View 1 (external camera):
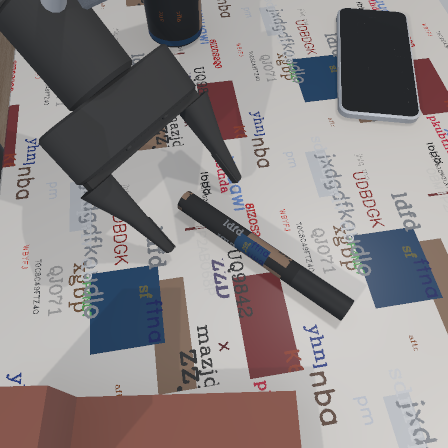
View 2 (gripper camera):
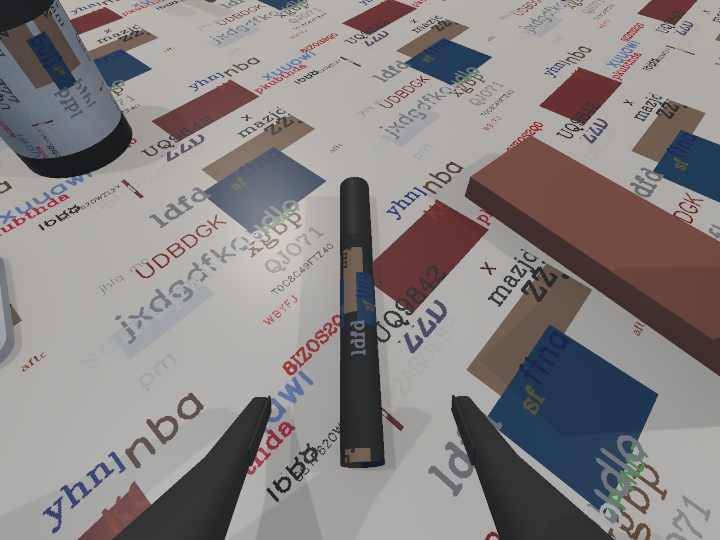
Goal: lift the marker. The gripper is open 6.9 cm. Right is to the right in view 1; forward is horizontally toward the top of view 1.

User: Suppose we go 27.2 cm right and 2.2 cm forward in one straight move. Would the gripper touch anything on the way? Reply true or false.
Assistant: true
